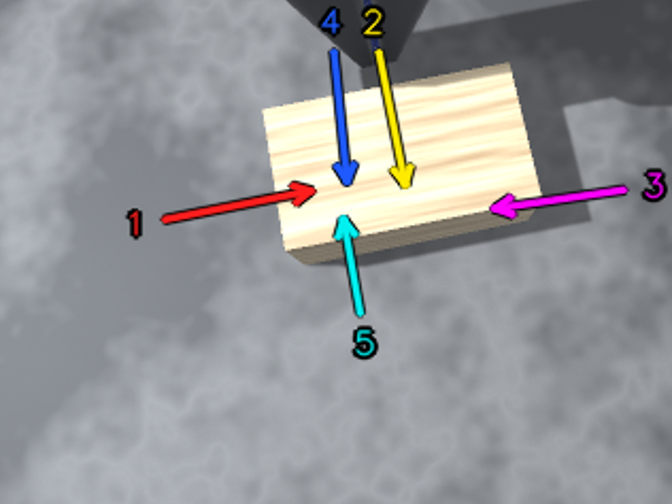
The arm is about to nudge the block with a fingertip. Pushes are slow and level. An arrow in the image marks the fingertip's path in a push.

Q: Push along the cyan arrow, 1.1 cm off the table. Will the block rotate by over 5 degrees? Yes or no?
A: Yes
